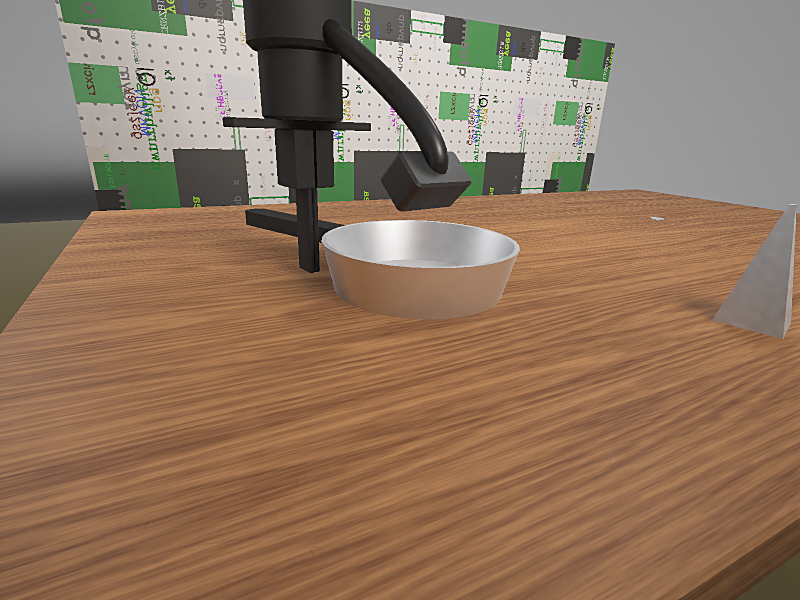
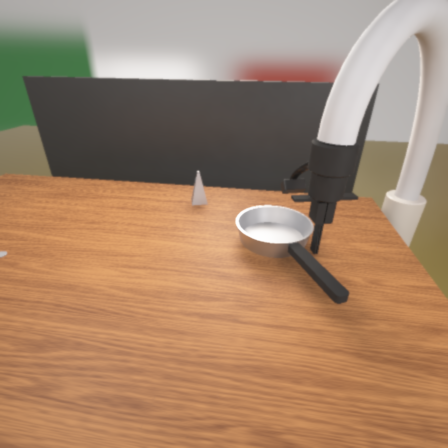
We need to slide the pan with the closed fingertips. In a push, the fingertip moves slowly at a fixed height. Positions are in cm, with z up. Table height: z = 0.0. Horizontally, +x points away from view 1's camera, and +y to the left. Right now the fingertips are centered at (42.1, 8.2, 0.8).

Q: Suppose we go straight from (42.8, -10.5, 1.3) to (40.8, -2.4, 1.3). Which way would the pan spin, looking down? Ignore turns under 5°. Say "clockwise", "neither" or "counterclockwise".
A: clockwise
